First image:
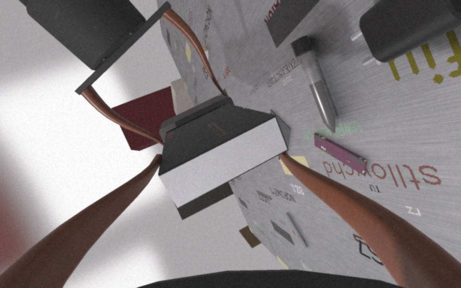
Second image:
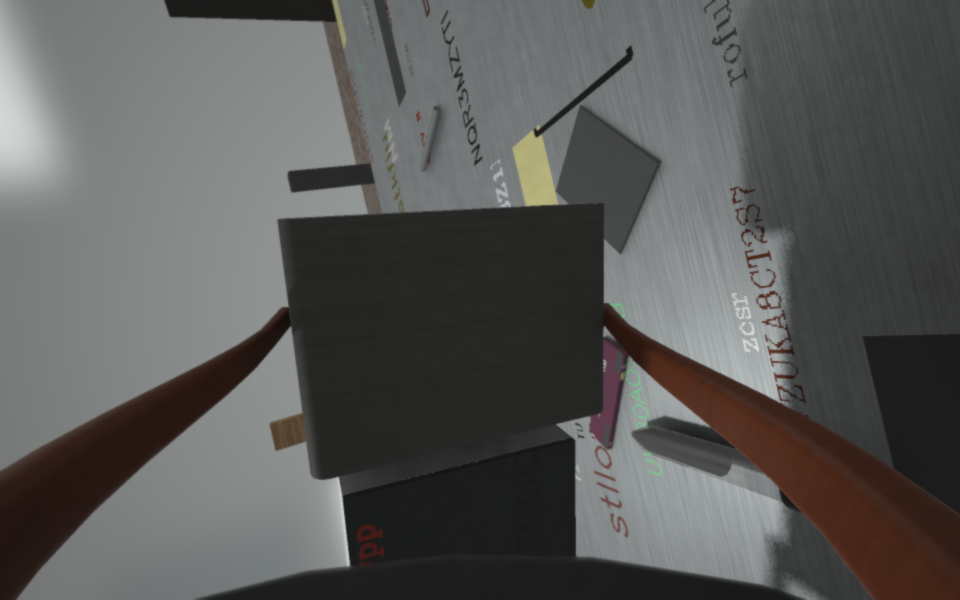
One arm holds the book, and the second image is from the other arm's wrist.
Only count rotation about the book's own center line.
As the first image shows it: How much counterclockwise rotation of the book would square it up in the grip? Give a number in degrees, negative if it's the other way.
-22

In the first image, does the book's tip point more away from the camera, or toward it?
away

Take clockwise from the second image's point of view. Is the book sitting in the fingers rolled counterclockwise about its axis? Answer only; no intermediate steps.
no
